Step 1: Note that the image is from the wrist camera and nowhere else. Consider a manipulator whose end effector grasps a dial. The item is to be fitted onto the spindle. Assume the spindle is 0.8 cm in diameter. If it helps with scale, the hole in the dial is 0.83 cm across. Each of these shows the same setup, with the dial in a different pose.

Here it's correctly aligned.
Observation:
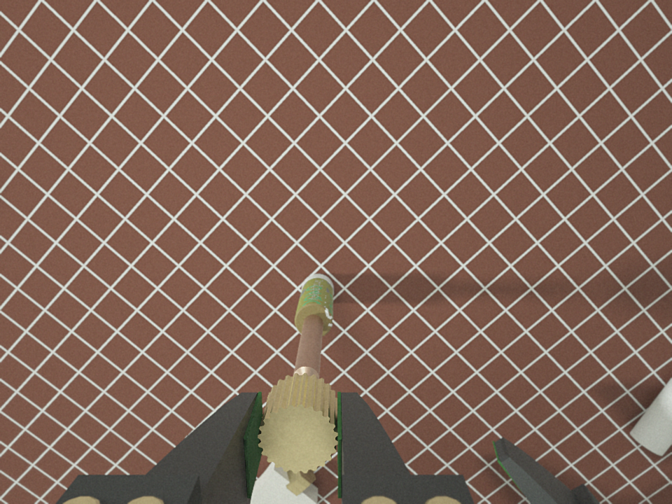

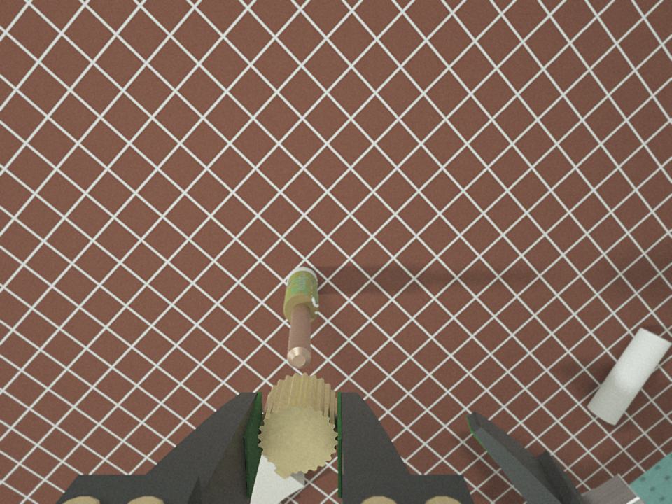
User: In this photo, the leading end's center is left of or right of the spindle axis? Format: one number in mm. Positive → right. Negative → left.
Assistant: +1.5
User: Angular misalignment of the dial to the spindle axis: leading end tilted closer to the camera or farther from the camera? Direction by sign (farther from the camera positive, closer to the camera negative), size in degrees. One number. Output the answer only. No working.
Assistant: 0
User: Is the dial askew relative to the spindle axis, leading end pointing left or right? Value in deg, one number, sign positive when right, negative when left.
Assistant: +4
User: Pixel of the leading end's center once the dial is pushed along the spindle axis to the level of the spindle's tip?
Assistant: (303, 360)

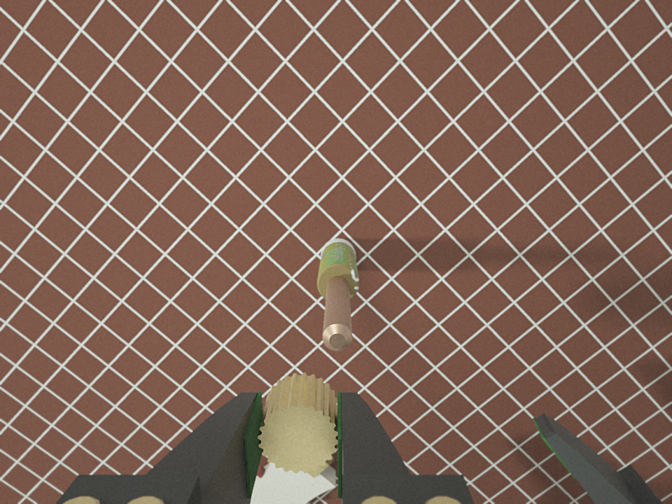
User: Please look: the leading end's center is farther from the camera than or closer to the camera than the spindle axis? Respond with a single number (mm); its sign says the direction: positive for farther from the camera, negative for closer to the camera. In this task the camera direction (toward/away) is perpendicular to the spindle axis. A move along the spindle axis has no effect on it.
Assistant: +19.8
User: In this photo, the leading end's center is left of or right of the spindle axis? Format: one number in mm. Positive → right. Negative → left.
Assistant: -8.0
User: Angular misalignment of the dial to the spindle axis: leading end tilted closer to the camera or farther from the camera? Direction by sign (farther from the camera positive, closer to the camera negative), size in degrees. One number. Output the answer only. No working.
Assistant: +1
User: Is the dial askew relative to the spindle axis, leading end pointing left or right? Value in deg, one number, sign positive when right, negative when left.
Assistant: -2
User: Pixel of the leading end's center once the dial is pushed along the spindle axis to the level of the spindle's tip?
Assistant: (301, 403)

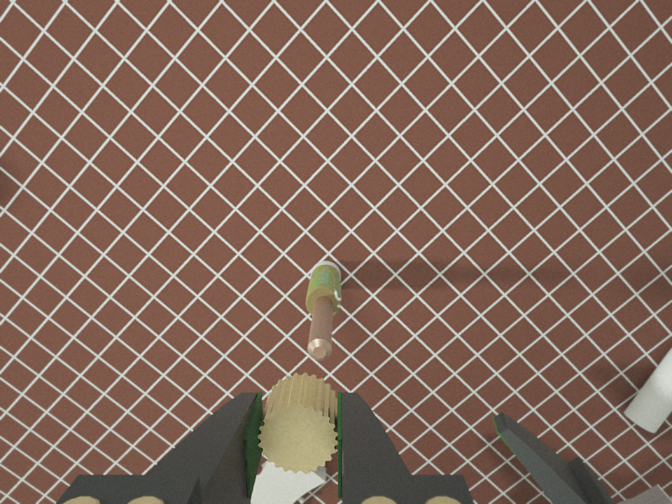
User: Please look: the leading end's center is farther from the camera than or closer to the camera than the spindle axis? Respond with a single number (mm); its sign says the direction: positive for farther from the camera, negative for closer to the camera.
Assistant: +3.8
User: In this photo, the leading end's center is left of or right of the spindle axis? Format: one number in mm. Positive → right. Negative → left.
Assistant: -3.3
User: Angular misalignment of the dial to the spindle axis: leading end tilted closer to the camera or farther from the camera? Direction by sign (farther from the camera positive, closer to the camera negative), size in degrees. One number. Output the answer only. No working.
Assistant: 0
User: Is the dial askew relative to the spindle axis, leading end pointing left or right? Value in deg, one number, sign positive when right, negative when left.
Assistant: 0
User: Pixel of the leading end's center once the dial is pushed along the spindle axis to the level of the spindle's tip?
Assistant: (308, 361)

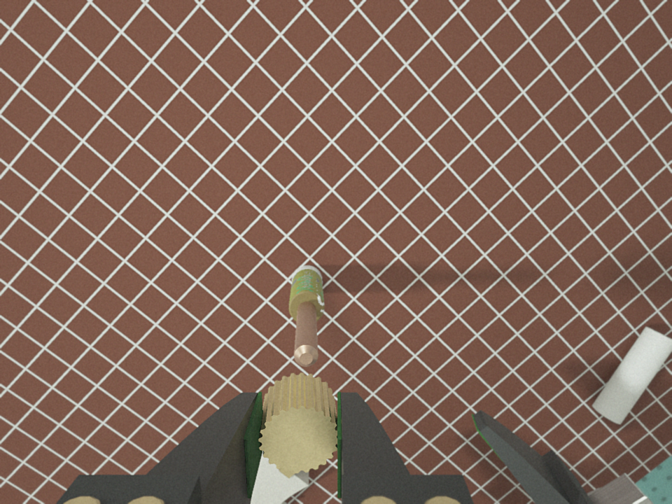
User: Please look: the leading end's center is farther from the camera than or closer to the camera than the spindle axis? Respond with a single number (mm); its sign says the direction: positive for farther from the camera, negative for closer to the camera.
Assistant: +0.8
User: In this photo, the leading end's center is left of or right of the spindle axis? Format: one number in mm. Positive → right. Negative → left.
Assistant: -1.7
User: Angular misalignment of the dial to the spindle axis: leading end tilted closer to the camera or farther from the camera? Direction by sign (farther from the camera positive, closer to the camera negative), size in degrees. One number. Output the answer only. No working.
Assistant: -2
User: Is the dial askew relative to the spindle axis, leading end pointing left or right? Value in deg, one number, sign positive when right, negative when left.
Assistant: -1
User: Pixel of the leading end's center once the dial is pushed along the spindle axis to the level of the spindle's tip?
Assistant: (301, 360)

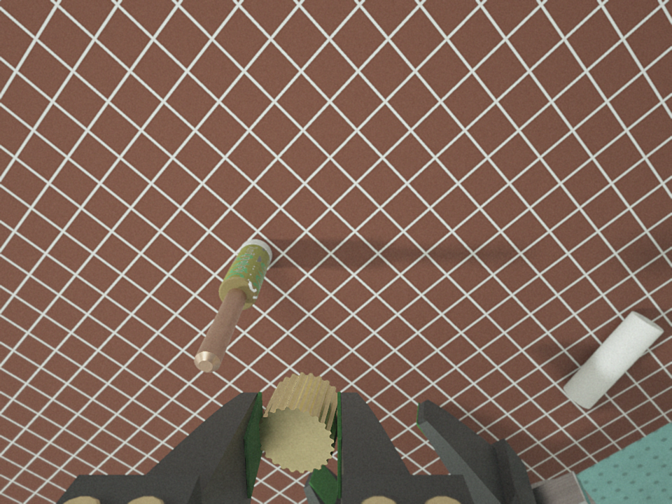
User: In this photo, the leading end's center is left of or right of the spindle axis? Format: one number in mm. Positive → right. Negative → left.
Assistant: +31.2
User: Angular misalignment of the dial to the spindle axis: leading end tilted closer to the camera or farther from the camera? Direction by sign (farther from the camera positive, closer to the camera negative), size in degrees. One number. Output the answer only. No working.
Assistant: +3
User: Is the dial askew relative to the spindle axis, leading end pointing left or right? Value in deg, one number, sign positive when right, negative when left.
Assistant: +11
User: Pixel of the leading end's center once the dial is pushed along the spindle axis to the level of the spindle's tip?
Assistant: (311, 368)

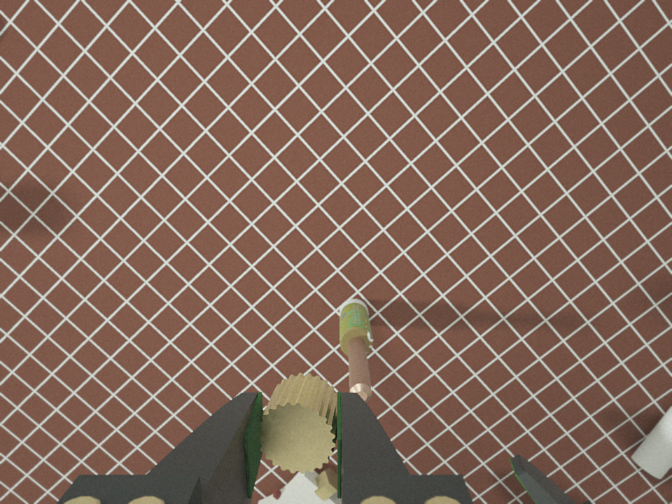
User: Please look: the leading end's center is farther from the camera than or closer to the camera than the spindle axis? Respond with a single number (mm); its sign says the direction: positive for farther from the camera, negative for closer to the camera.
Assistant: -16.2
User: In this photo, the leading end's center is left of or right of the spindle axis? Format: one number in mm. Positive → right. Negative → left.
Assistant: -16.9
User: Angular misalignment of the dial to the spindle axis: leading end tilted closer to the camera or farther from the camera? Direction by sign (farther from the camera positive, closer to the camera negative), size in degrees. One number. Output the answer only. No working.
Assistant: 0
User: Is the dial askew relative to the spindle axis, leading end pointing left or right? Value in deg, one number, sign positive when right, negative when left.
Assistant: +6
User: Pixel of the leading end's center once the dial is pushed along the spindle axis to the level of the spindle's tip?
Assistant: (314, 353)

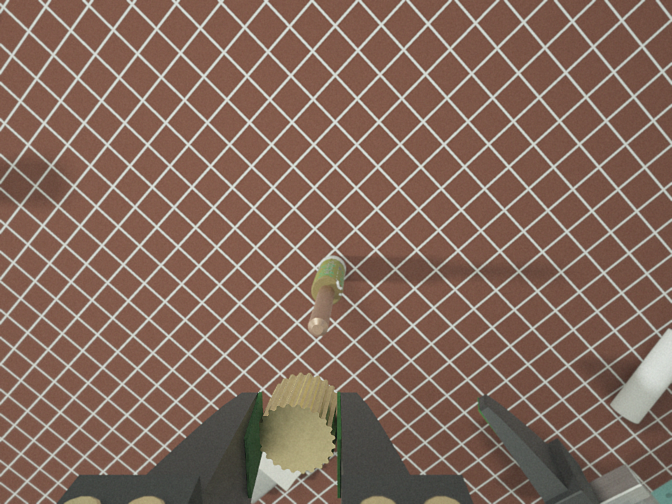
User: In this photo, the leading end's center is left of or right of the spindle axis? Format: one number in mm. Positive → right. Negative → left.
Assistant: +2.1
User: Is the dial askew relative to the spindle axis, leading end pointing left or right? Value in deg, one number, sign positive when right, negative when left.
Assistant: +4
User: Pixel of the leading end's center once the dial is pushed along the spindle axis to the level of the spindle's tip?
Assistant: (322, 329)
